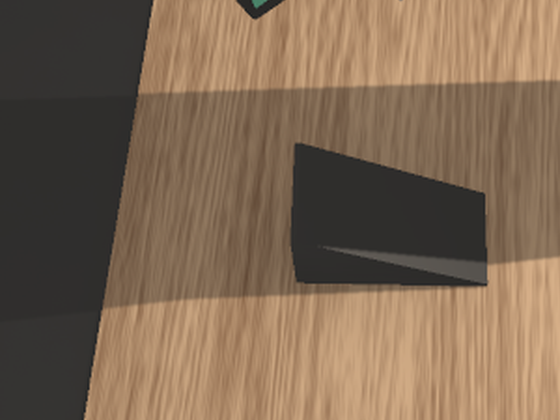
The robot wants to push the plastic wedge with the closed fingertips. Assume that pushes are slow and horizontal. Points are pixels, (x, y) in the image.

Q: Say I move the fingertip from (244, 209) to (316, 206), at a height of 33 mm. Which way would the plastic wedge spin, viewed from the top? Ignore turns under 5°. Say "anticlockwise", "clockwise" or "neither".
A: neither
